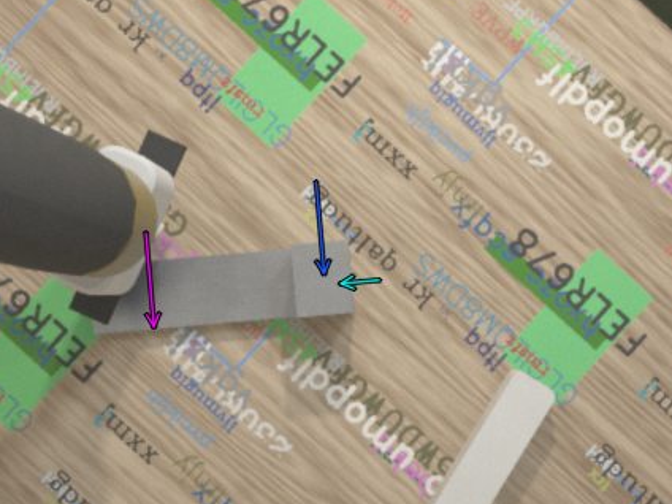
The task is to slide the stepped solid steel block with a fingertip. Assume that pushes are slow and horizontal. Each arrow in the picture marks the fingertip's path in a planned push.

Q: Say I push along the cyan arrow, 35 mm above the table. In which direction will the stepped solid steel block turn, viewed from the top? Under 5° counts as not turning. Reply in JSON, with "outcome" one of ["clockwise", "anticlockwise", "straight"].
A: {"outcome": "straight"}
